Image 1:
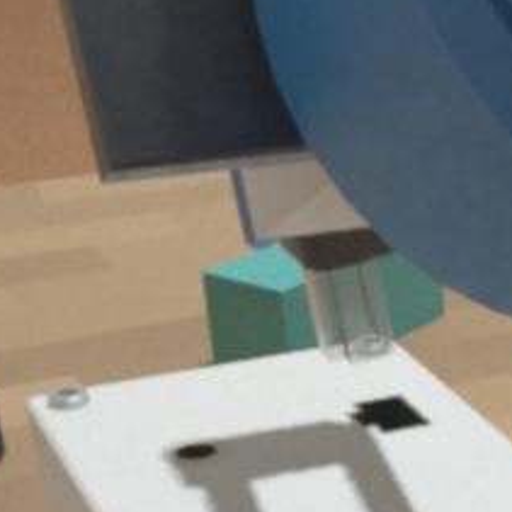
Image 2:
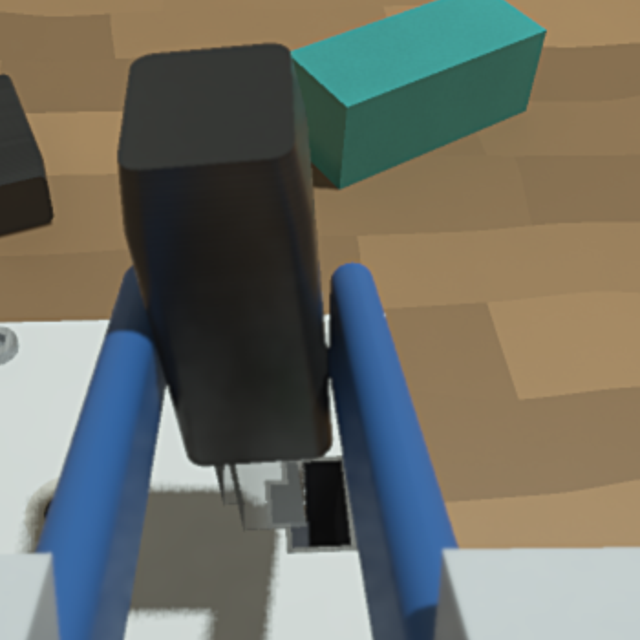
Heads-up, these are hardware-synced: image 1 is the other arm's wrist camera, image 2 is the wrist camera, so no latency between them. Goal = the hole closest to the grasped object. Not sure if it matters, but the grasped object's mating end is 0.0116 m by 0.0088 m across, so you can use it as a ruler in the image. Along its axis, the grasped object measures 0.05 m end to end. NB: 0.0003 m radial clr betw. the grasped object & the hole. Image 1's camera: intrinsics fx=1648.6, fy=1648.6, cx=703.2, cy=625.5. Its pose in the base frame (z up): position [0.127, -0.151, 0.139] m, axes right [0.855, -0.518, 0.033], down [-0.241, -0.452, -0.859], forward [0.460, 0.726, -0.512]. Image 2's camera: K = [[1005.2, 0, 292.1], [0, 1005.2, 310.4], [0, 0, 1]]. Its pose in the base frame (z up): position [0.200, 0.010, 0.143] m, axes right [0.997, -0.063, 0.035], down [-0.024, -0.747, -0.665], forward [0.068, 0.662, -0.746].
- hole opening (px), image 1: (391, 413)
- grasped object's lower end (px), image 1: (361, 348)
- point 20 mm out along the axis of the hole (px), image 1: (383, 289)
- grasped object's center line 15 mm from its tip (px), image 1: (341, 249)
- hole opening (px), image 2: (317, 502)
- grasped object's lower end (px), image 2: (274, 483)
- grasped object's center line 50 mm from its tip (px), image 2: (208, 103)
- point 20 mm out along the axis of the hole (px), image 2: (327, 406)
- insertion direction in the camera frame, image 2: [-0.04, 0.66, 0.75]
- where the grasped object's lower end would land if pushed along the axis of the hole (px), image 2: (271, 544)
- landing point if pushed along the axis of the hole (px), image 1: (368, 434)

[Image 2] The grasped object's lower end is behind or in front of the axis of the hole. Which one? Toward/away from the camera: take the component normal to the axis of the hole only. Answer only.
in front

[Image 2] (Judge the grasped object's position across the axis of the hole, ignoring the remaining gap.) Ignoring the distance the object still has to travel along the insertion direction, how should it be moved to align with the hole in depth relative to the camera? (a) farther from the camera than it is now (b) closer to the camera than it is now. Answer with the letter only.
a

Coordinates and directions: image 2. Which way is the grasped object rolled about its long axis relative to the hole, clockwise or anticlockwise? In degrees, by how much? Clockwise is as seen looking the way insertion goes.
clockwise, 2°

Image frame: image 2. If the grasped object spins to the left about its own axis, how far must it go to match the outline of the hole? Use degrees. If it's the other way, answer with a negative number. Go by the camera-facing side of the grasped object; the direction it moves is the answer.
-2

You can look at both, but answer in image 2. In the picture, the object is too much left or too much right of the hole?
Too much left

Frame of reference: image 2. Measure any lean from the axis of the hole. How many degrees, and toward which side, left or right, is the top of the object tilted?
7 degrees, left

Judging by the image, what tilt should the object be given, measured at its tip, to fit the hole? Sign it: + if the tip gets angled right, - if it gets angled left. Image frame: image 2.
-7°
